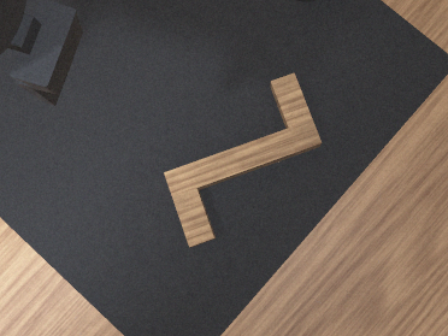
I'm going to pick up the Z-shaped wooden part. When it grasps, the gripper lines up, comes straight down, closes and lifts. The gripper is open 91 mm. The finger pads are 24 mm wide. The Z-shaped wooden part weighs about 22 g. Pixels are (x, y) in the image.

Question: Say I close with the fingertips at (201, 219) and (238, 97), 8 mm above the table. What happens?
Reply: A finger hits the Z-shaped wooden part on the way in.
